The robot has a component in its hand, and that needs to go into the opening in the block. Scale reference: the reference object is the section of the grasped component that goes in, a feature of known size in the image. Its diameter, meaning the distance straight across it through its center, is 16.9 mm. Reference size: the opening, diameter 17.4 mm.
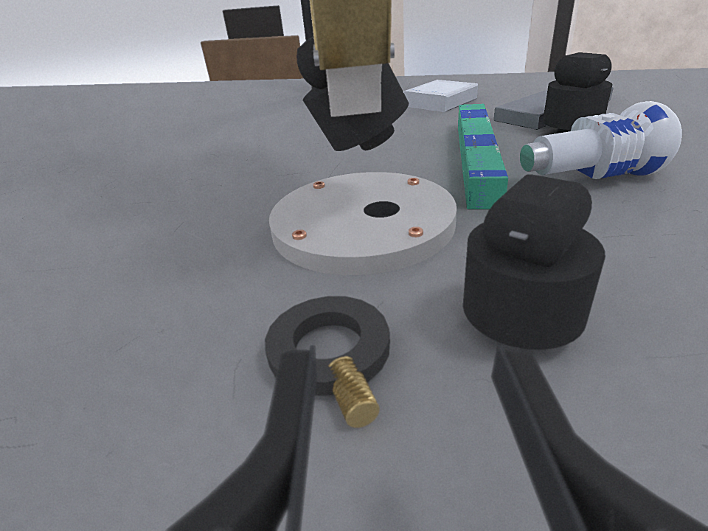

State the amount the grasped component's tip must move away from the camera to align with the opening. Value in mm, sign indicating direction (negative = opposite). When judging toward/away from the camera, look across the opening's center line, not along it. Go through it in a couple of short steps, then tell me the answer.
Tip at (378, 139), opening at (381, 209)
Gap along the axis ≈ 31.8 mm
Pushed straight in, it lands at (381, 204)
Its miss has a component of 4.6 px farther from the camera
Scale that way ≈ 0.92 px/mm
Offset = 4.6 / 0.92 = 5.0 mm
Answer: -5.0

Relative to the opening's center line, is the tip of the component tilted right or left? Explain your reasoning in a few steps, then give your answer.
Tip at (378, 139)
10 mm back along its center line: (367, 120)
If it were straight, that would be at (377, 117)
The difference has a component of 10.3 px left
At about 2.3 px/mm, that's 10.3 / 2.3 = 4.5 mm
Its rear end leans asin(4.5 / 10) = 27° that way, so its tip points right
Answer: Right
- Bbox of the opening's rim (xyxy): [363, 201, 399, 217]
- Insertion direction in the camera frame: [0.08, 0.83, 0.55]
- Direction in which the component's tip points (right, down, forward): [0.52, 0.72, 0.46]
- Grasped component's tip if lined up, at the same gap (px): (378, 143)
